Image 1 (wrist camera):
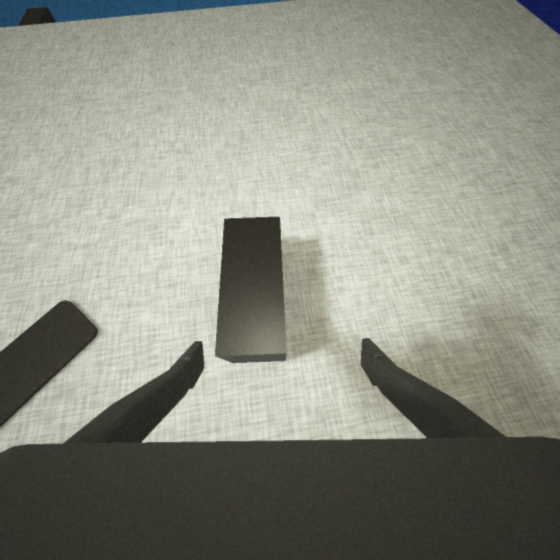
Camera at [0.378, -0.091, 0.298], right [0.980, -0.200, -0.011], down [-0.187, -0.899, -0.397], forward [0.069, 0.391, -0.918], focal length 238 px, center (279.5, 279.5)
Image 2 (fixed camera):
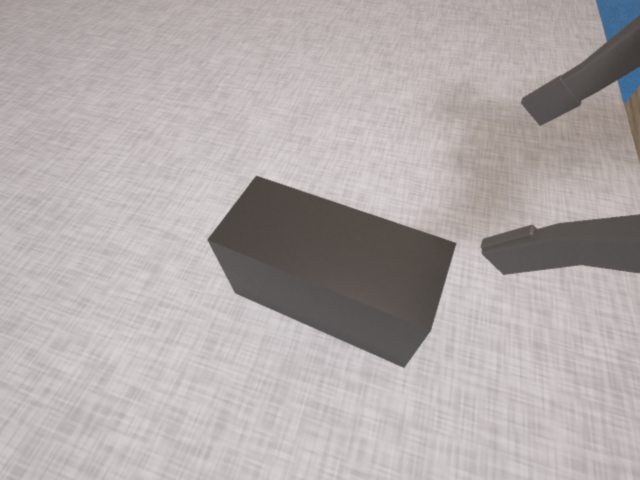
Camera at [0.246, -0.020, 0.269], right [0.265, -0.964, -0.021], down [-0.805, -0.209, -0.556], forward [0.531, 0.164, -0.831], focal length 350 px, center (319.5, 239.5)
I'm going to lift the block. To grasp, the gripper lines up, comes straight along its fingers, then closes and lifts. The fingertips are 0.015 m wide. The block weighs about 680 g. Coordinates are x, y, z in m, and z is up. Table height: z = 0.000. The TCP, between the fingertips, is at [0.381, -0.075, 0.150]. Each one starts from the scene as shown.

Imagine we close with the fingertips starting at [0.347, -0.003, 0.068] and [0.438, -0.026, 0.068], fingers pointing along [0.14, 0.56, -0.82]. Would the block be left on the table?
Yes

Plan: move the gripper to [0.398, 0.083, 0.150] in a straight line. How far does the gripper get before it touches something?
All the way

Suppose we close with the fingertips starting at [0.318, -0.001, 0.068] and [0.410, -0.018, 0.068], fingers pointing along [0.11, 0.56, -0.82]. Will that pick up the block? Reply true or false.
true

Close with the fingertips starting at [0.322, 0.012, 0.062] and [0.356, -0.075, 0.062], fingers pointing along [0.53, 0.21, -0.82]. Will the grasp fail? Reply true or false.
true

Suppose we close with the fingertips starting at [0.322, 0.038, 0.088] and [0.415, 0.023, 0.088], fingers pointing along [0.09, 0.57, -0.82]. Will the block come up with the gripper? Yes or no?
No

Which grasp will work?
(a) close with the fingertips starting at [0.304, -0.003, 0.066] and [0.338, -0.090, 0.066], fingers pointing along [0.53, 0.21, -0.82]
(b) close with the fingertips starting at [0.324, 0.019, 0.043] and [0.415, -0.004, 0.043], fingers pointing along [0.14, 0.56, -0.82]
(b)

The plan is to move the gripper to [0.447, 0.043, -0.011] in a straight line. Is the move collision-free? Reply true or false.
false
